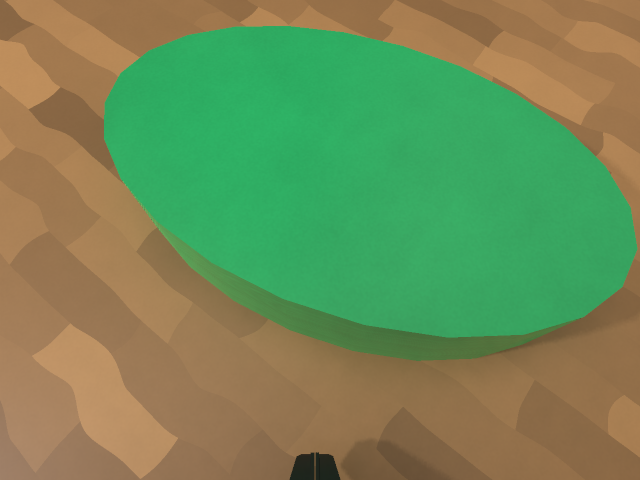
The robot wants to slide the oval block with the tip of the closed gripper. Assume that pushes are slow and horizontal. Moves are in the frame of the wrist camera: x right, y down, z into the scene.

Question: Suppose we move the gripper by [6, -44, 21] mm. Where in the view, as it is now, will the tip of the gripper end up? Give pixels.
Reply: [336, 269]

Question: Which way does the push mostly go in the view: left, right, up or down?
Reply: up

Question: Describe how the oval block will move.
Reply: It slides along with almost no turn.
